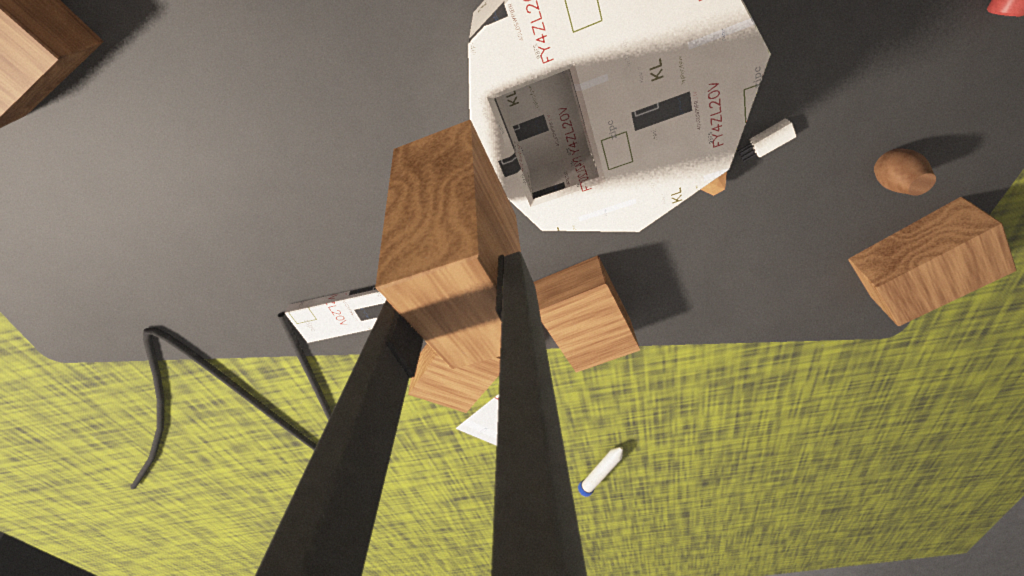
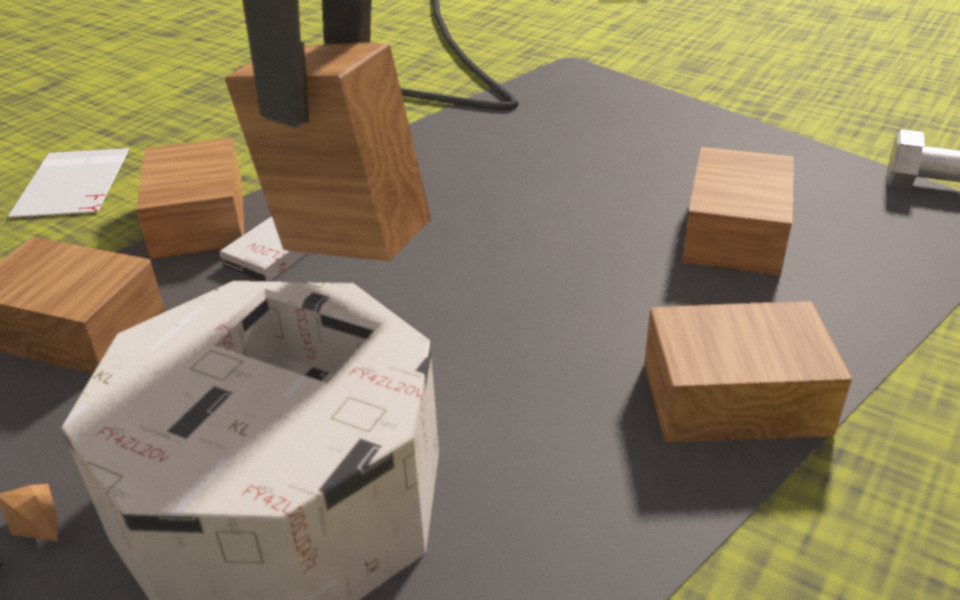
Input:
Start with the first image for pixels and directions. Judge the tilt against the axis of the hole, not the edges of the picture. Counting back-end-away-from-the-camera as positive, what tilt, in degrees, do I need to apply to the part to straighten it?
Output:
-9 degrees

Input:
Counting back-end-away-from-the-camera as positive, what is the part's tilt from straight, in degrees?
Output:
9 degrees

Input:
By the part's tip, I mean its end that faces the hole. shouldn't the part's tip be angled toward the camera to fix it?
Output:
no

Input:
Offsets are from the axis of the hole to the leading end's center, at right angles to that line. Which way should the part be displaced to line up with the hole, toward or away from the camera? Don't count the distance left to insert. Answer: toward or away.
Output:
toward

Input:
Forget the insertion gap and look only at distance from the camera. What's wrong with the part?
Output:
Too far from the camera.

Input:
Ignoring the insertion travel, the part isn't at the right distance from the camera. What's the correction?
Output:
Bring it closer to the camera.

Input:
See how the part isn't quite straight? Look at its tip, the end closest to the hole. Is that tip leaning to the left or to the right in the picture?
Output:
Left

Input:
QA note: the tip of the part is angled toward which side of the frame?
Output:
Left

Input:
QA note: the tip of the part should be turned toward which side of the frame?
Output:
Right

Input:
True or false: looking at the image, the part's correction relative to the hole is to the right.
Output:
True
